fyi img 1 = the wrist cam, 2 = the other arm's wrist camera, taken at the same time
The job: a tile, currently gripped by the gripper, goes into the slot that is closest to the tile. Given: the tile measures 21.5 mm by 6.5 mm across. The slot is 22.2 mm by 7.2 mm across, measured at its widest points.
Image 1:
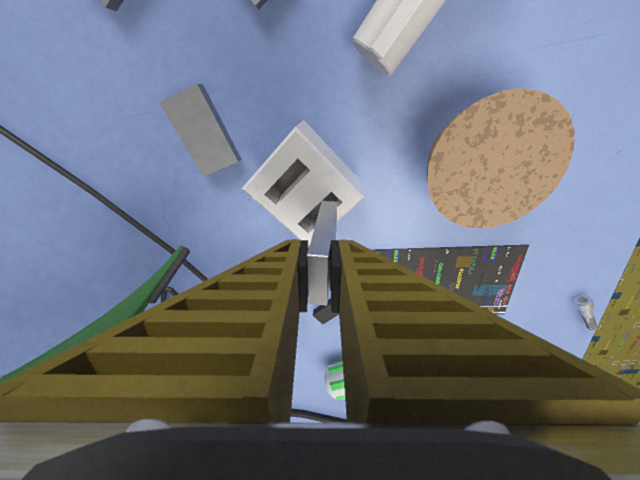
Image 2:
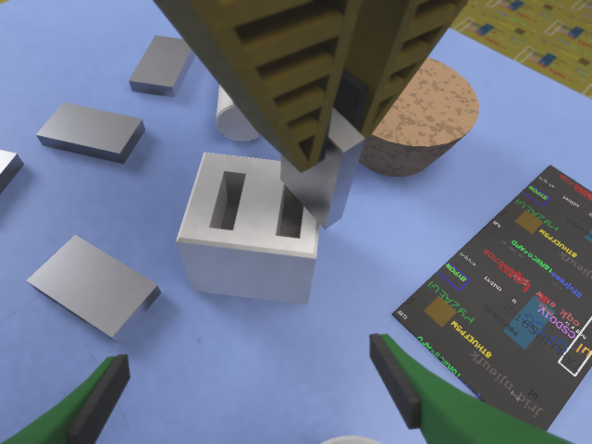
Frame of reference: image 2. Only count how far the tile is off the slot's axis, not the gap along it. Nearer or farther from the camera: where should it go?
nearer
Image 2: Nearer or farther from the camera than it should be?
farther
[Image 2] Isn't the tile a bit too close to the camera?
No
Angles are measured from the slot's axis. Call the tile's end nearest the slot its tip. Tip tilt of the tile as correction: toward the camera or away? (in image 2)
As correction, the tip should be tilted 7.4° toward the camera.
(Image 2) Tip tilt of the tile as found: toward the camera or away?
As found, the tip is tilted 7.4° away from the camera.
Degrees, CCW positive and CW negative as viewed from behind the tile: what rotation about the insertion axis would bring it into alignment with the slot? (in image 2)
-44.3°
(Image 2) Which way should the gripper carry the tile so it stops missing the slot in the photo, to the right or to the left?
It should carry it to the left.
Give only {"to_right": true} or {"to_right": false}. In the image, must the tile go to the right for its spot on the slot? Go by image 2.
{"to_right": false}
